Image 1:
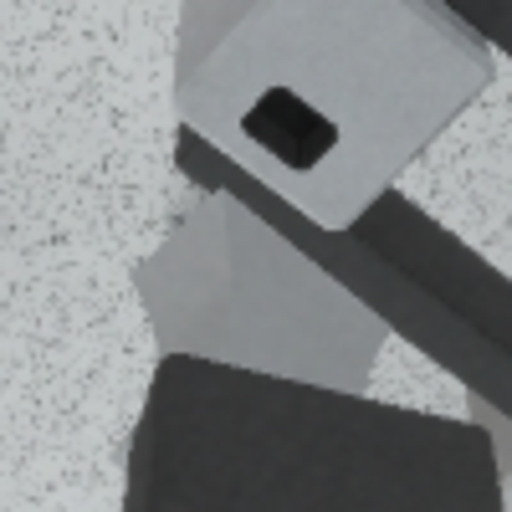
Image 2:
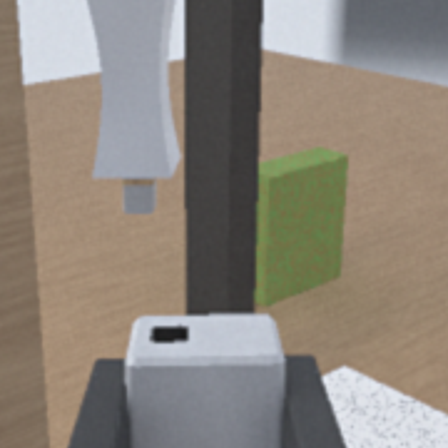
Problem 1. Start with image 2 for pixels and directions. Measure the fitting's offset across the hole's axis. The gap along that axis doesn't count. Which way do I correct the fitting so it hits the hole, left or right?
right
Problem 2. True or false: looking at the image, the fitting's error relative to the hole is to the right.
False
